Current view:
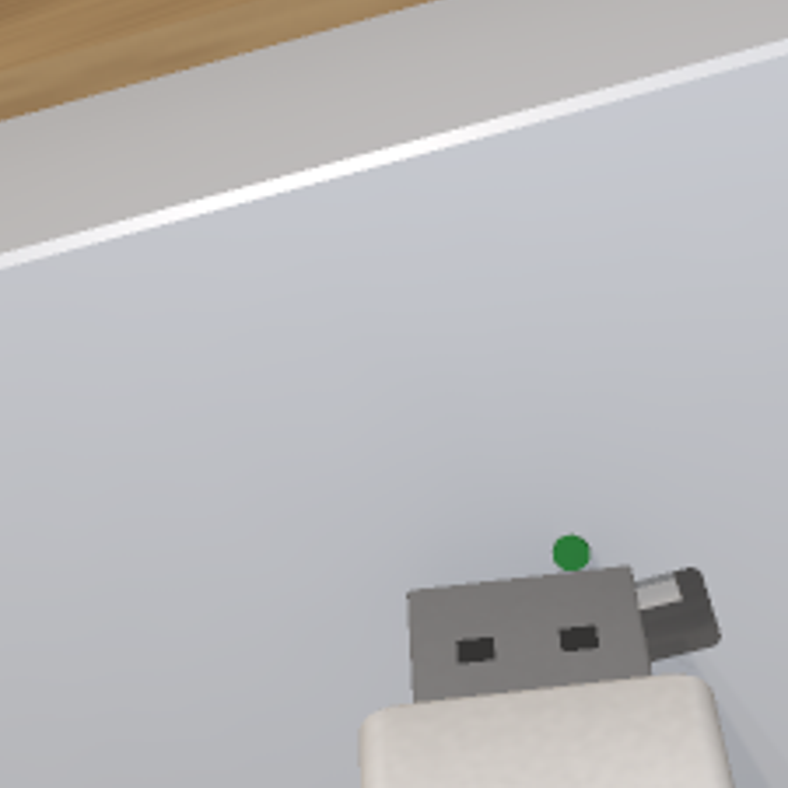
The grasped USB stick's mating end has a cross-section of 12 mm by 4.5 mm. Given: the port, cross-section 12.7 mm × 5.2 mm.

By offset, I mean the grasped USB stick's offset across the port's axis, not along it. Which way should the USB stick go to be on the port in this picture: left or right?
right
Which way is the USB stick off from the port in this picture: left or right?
left
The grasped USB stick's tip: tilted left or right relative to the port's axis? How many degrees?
2° left
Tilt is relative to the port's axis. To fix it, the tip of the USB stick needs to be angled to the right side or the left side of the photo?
It needs to be angled to the right side.
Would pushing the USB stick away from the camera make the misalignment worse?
No
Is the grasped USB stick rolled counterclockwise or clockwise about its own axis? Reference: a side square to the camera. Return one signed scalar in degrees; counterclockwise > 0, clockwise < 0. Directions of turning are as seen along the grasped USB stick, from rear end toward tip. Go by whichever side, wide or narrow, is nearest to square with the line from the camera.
-1
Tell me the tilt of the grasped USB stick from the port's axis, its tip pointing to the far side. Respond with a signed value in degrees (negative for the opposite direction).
-2
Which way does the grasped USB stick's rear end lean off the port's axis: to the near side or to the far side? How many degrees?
2° to the far side
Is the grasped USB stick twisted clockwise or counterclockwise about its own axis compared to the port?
clockwise
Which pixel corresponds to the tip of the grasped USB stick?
(522,610)
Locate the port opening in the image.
(598,633)
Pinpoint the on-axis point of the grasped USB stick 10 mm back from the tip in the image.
(538,738)
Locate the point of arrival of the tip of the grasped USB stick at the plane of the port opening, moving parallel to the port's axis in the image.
(521,594)
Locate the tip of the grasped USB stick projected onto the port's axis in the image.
(599,649)
